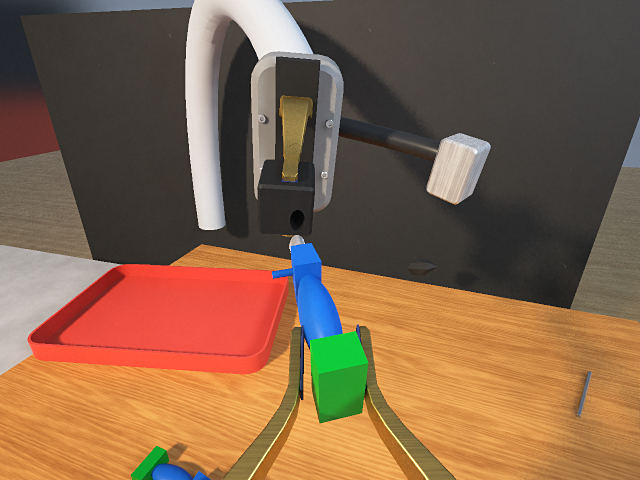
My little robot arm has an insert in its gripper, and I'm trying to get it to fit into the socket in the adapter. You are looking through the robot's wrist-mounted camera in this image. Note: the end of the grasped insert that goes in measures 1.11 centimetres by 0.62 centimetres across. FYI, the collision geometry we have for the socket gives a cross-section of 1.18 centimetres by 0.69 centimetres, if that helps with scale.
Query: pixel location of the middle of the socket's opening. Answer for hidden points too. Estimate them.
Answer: [297, 220]
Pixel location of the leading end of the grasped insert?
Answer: [297, 245]
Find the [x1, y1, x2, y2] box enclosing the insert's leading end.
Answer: [289, 234, 304, 255]
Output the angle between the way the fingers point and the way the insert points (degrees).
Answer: 14.2°
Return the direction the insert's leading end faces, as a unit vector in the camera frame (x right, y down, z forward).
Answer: [-0.23, -0.58, 0.78]
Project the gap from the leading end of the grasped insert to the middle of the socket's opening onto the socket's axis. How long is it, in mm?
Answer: 25 mm
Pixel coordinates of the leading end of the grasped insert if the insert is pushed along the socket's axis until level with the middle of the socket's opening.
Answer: [299, 211]
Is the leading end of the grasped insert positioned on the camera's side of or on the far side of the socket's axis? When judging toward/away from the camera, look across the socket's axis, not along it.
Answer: camera's side
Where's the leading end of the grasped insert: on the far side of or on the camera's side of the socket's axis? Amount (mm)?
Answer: camera's side, 5 mm
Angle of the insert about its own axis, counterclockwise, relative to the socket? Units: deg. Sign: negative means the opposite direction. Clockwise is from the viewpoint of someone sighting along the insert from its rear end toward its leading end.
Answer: +5.2
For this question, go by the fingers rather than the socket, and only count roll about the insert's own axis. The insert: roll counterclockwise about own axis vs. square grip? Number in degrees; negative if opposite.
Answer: +0.6
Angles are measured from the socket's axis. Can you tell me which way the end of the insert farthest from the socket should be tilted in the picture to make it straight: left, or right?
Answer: Left
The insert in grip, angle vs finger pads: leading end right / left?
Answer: left
